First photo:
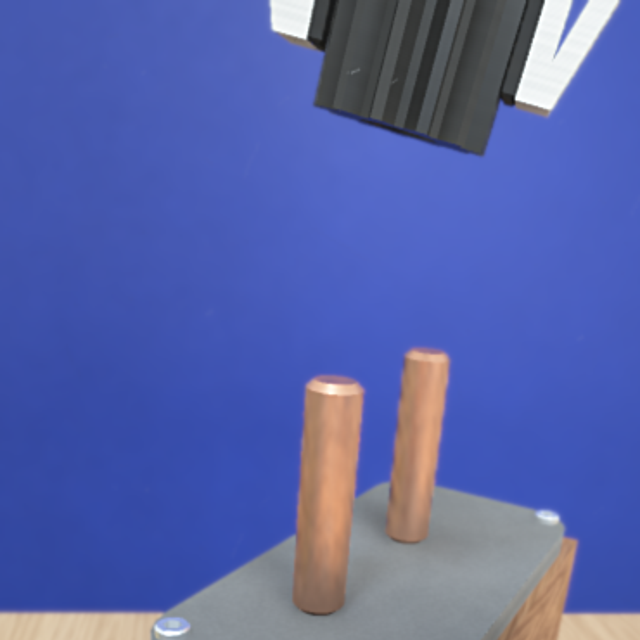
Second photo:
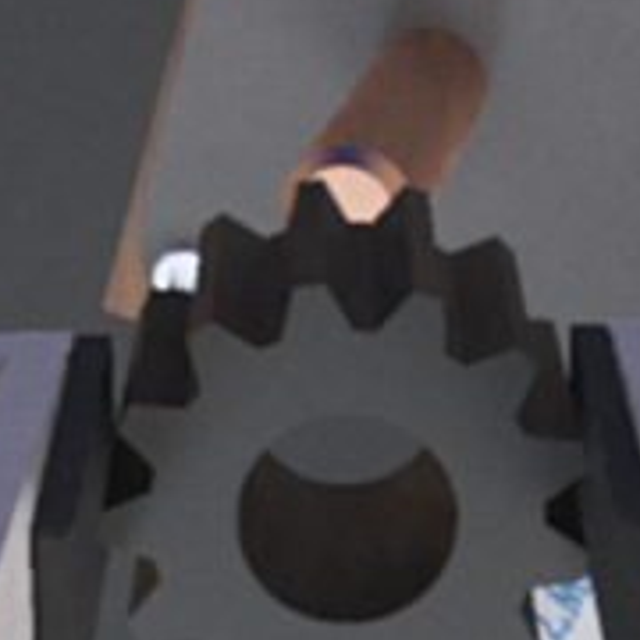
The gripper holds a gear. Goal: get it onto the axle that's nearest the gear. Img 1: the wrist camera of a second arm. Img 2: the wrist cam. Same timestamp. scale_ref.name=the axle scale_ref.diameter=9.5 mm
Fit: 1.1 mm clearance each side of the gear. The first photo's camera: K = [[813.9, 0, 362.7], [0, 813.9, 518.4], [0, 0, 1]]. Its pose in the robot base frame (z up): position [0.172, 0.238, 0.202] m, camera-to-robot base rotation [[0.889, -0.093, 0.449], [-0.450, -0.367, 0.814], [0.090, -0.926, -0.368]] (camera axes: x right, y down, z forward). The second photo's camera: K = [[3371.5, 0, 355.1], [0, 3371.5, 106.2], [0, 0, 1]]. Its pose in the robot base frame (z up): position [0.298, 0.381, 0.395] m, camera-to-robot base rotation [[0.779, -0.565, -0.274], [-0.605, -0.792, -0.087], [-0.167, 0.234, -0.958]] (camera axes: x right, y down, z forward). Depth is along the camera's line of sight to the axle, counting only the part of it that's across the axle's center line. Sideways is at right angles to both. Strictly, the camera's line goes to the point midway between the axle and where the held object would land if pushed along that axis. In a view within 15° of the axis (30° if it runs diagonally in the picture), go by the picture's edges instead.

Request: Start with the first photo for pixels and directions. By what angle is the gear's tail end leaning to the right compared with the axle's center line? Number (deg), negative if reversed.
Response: 10.1
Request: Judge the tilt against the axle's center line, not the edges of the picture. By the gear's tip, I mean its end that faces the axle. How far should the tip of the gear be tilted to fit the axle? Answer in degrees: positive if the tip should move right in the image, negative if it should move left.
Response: +10.1°
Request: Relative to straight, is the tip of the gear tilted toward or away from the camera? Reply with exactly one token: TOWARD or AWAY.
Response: AWAY
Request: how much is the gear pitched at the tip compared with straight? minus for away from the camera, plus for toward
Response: -1.6°
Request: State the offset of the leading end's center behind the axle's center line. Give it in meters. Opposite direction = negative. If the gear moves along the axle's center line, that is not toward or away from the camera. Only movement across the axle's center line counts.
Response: -0.0012
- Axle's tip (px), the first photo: (335, 380)
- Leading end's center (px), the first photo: (398, 131)
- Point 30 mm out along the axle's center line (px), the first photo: (351, 179)
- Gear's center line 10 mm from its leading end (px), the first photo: (419, 54)
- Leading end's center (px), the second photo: (344, 389)
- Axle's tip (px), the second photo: (344, 216)
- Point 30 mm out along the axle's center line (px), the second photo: (259, 347)
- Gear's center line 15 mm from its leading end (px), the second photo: (346, 477)
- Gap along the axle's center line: 0.0369 m
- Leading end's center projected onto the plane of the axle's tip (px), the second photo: (435, 221)
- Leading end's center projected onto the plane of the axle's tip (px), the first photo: (374, 385)
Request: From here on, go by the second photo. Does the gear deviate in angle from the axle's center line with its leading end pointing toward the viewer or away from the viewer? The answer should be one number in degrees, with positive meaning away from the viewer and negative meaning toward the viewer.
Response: 5.3
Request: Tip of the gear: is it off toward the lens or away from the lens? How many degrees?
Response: Away from the lens, 5.3°
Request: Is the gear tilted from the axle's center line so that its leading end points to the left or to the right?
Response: Left
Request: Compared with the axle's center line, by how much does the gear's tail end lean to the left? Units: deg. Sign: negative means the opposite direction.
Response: -8.8
